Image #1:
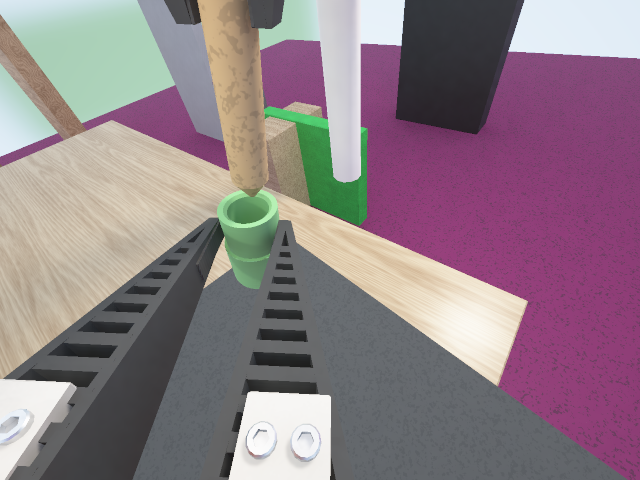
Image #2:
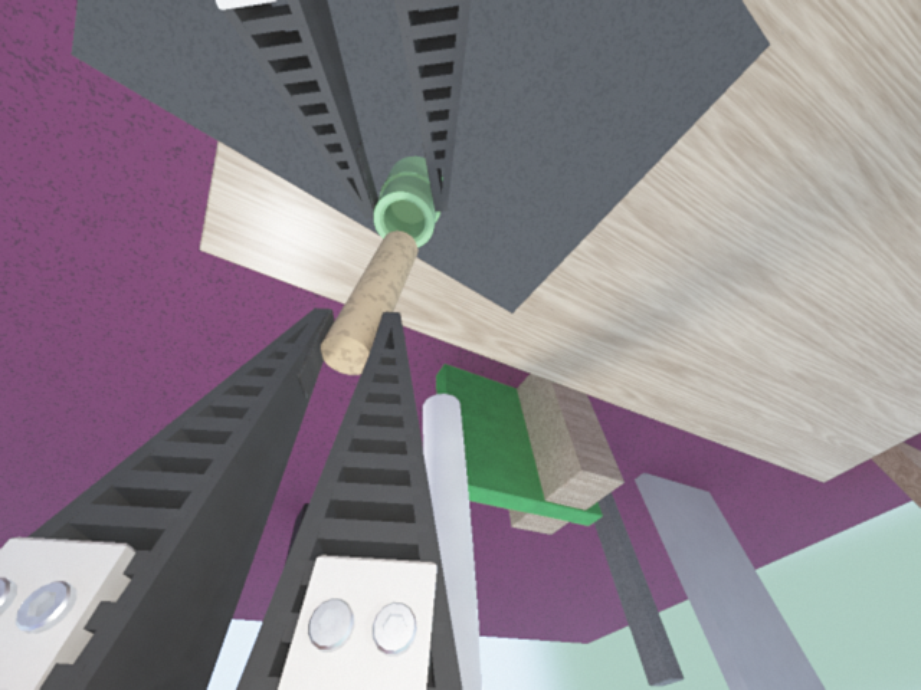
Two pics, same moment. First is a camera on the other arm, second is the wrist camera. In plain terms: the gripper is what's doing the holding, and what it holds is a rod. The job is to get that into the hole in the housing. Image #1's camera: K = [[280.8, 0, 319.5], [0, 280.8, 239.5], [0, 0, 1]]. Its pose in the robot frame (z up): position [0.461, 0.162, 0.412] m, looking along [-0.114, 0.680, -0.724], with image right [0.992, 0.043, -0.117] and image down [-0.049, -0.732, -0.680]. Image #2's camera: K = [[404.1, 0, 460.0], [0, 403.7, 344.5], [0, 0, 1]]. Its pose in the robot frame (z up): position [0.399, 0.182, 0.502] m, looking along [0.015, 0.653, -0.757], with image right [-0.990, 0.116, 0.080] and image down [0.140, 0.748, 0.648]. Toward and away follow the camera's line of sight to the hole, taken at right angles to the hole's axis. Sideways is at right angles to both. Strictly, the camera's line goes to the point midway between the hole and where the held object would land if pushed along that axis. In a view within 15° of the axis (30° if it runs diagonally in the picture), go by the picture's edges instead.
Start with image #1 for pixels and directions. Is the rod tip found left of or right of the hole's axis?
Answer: right

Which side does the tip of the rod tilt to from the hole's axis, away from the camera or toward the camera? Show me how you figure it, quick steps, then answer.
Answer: Tip at (252, 194)
50 mm back along its center line: (235, 63)
If it were straight, that would be at (224, 62)
The difference has a component of 2.1 px toward the camera
At about 1.04 px/mm, that's 2.1 / 1.04 = 2.0 mm
Its back end leans asin(2.0 / 50) = 2° that way, so its tip points away from the camera
Final answer: away

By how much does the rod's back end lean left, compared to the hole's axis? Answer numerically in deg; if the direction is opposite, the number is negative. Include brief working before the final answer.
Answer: Tip at (252, 194)
50 mm back along its center line: (235, 63)
If it were straight, that would be at (224, 62)
The difference has a component of 10.6 px right
At about 3.43 px/mm, that's 10.6 / 3.43 = 3.1 mm
Its back end leans asin(3.1 / 50) = 4° that way, so its tip points left
Final answer: -4

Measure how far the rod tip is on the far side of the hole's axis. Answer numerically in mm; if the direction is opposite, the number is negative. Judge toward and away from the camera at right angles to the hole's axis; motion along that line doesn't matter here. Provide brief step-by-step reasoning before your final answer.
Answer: Image #1: tip at (252, 194), hole at (247, 207)
Image #2: tip at (404, 238), hole at (403, 222)
Let g be the gap along the axis, d the offset away from image #1's camera, and s the offset to the right in image #1
s ≈ 3.0 mm
In image #1 it looks 4.7 mm out along the axis: 0.77 g + 0.63 d - 0.01 s = 4.7
In image #2 it looks 2.5 mm across the axis (right is positive): 0.76 d - 0.65 s = 2.5
Solving: g = 1.4 mm, d = 5.9 mm
Final answer: 5.9
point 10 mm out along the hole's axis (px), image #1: (243, 187)
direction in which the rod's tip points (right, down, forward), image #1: [-0.08, 0.66, 0.75]
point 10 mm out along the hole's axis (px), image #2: (400, 232)
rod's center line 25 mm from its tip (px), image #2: (389, 268)
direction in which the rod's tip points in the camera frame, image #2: [0.12, -0.65, 0.75]
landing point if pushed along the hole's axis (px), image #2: (405, 236)
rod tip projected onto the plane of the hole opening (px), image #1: (252, 197)

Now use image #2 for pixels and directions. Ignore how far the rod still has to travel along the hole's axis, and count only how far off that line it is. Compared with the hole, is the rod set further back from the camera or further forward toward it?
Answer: Further back

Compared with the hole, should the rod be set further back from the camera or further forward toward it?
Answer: Further forward
